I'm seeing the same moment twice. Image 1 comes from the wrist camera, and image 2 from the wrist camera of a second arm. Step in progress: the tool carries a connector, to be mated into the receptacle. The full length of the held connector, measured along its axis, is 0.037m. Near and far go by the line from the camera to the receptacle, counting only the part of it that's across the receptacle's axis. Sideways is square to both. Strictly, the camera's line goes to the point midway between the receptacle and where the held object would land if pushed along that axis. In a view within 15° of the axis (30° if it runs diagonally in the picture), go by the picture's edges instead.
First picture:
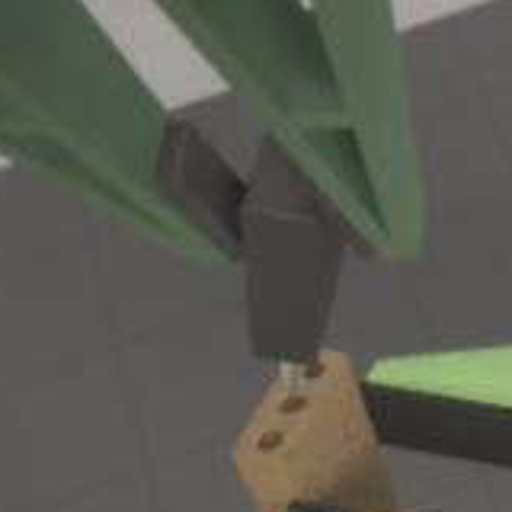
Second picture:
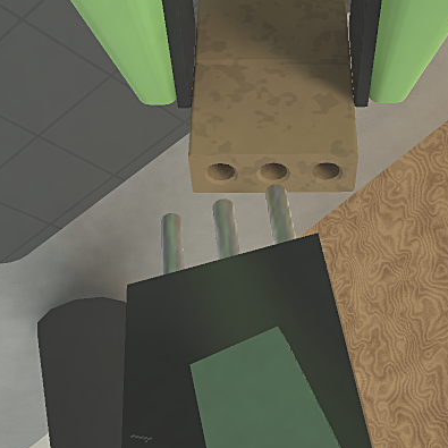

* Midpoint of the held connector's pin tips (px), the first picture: [302, 347]
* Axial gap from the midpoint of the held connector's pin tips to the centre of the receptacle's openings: 4 mm
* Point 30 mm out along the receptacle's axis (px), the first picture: [207, 200]
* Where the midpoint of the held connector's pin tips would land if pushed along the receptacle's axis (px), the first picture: [312, 371]
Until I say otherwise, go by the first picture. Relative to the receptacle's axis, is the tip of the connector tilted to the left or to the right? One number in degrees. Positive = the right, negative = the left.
-9
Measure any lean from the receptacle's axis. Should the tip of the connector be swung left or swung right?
It should be swung right.
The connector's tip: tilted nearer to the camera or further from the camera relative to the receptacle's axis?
Further
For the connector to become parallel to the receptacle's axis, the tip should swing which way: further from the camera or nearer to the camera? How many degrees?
16 deg nearer
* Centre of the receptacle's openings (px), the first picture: [290, 402]
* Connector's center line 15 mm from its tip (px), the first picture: [301, 274]
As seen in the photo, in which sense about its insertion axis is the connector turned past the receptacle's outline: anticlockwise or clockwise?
anticlockwise
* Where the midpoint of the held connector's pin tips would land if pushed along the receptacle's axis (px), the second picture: [224, 173]
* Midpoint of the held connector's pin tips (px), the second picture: [223, 207]
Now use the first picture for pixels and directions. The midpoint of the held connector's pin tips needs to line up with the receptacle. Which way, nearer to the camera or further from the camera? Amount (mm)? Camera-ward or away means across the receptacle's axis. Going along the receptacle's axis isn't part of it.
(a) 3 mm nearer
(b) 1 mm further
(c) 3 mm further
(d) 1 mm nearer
a
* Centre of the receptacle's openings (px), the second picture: [273, 173]
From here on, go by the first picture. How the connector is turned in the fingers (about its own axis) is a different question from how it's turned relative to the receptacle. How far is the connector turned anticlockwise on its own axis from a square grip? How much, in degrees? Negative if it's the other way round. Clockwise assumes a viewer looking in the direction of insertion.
-1
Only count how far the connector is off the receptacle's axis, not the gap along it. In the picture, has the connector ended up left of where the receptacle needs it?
No
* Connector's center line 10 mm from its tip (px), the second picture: [231, 276]
